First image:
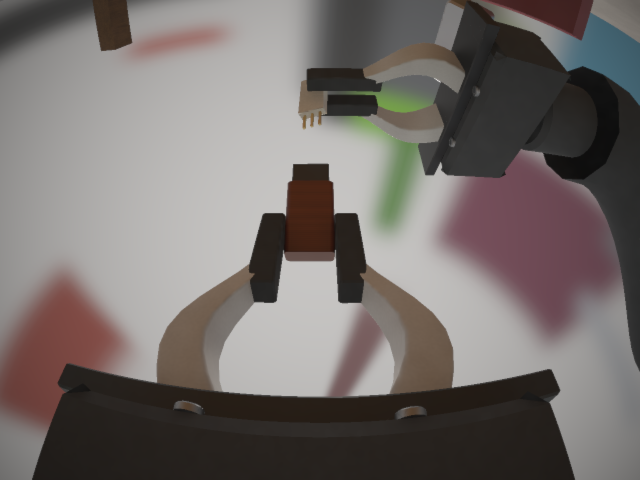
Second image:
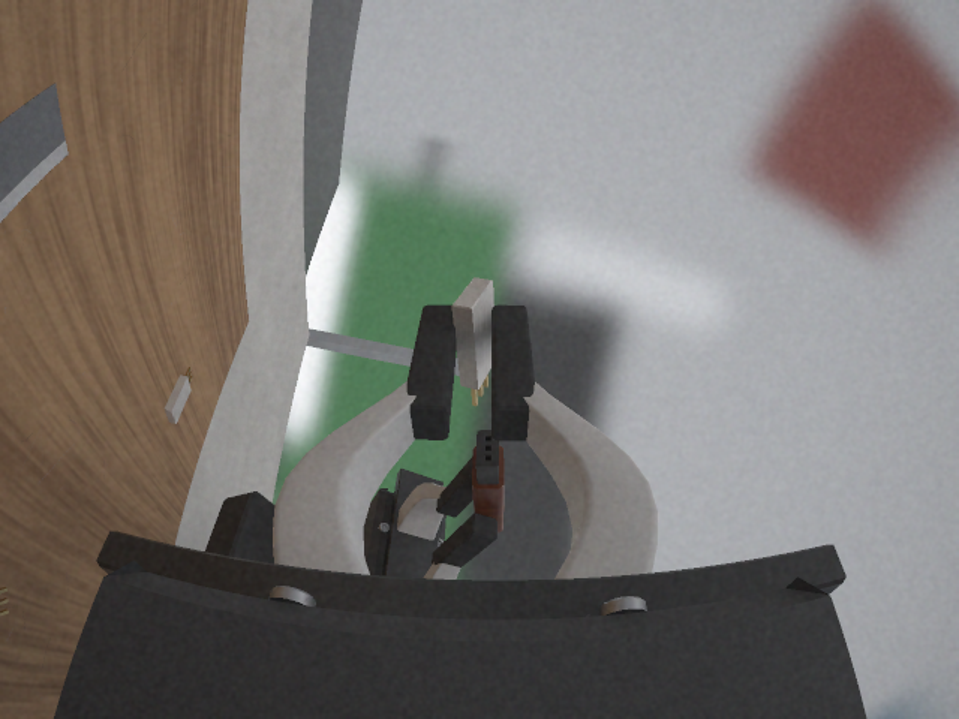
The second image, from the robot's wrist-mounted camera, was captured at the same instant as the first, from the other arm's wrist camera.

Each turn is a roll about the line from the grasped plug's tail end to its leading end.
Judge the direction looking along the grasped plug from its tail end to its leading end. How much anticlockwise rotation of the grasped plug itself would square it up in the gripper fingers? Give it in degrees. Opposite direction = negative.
21
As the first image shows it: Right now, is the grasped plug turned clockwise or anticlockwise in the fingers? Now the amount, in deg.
21 deg anticlockwise
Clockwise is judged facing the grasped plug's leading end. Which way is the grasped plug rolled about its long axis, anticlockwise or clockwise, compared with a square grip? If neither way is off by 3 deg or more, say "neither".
Anticlockwise
